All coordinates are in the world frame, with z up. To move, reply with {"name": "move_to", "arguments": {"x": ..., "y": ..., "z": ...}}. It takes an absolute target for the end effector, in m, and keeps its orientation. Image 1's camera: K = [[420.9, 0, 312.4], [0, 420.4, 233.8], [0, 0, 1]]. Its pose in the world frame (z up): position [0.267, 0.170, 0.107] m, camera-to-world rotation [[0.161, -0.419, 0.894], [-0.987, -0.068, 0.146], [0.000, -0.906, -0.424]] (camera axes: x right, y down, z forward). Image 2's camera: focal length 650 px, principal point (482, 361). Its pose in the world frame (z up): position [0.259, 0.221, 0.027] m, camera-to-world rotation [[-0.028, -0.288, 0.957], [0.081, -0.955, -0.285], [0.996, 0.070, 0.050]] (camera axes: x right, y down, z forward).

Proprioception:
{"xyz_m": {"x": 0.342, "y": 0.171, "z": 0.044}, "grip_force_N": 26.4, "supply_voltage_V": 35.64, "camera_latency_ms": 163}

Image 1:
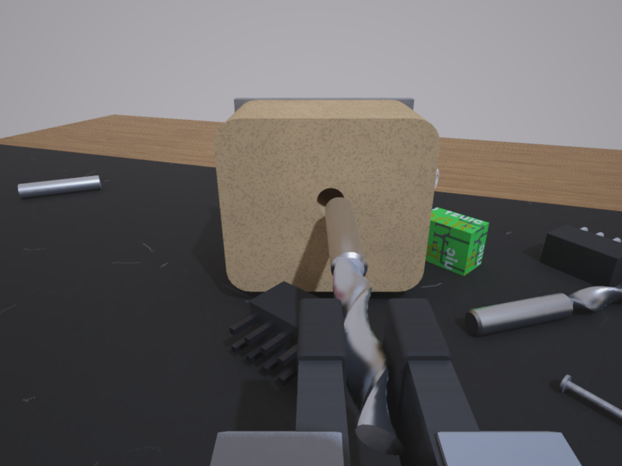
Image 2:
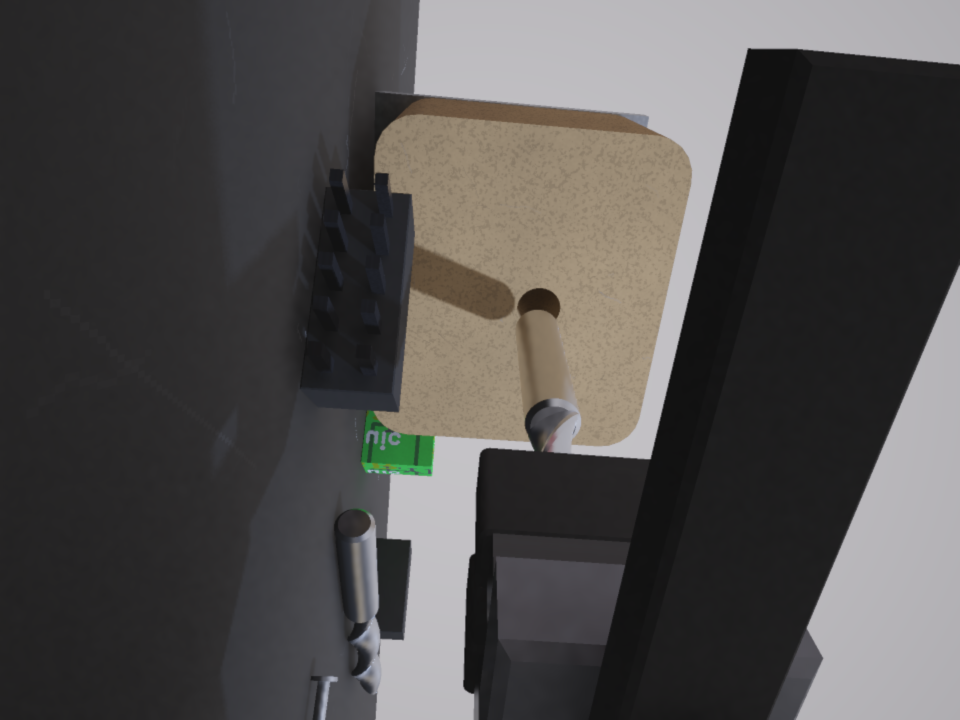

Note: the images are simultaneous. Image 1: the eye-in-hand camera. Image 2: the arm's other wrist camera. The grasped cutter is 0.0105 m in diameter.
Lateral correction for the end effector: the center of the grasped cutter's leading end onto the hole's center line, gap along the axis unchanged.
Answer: {"name": "move_to", "arguments": {"x": 0.342, "y": 0.174, "z": 0.045}}
